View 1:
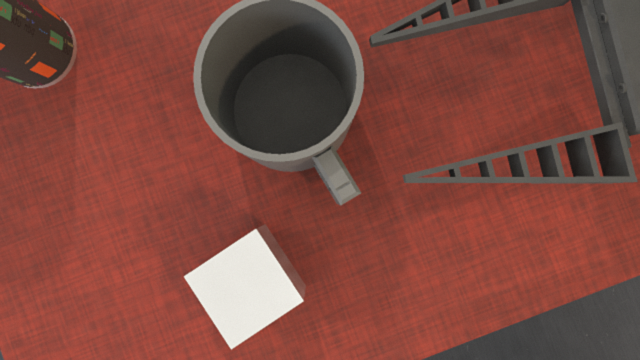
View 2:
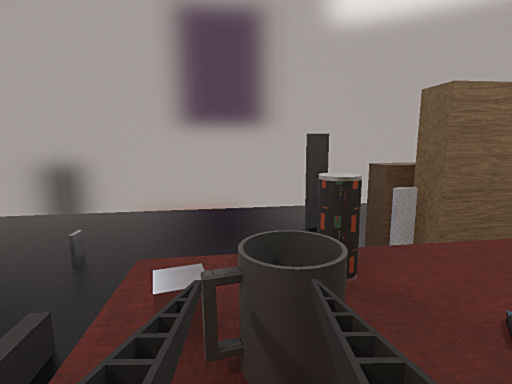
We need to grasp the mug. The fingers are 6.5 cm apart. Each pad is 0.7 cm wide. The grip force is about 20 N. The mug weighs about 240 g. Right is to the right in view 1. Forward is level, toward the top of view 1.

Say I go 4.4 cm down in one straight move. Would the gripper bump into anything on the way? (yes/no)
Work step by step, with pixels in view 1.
Path of the gripper's tip: (387, 110) to (377, 123)
Height above the table: 9.0 cm to 4.6 cm
Nothing is in the way.
Answer: no
